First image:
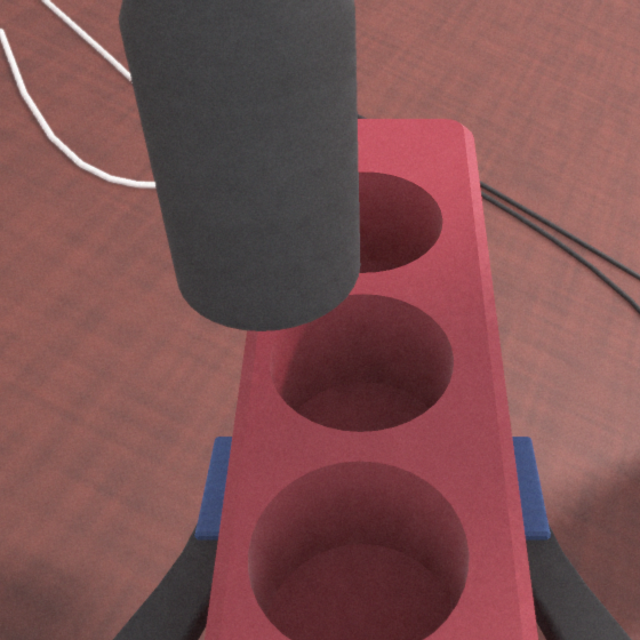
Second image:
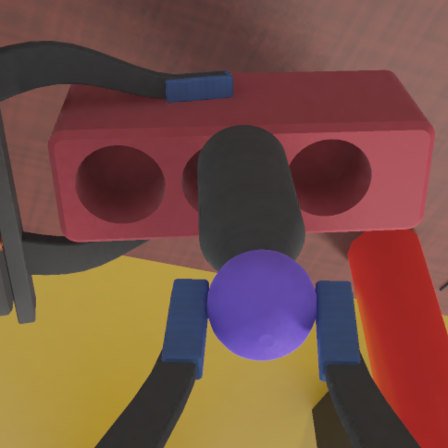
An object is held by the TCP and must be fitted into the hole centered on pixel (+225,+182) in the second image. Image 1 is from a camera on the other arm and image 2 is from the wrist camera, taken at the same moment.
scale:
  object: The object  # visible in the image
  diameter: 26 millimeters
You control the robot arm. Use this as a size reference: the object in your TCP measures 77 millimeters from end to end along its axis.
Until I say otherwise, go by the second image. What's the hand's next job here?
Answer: Move the object 5.6 mm to the left and 12.6 mm further from the camera. Then slide it straight in.
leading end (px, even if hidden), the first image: (269, 267)
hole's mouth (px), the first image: (361, 358)
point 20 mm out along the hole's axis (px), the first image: (359, 258)
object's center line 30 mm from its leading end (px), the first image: (246, 78)
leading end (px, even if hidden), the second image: (242, 165)
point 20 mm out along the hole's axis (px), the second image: (228, 214)
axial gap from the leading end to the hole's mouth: 14.3 mm
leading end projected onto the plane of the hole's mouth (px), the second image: (239, 144)
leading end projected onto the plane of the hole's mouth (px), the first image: (277, 336)
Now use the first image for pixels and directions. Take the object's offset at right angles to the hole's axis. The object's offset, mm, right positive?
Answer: -12.6 mm
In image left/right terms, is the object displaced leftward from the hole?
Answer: Yes
